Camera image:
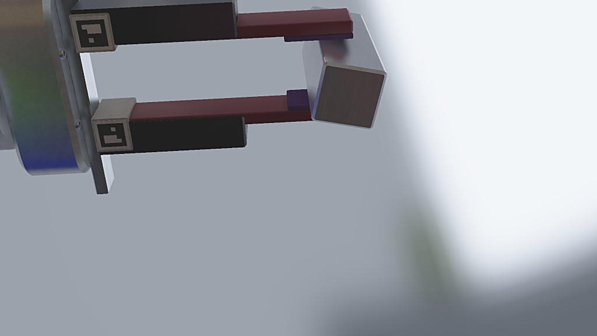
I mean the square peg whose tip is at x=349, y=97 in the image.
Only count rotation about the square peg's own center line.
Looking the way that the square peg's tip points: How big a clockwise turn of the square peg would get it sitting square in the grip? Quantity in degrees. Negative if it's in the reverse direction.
+13

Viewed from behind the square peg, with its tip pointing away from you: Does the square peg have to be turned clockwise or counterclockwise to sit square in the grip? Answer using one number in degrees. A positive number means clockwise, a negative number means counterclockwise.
+13

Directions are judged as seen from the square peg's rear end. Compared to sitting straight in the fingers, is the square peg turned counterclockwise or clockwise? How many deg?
Counterclockwise, 13°
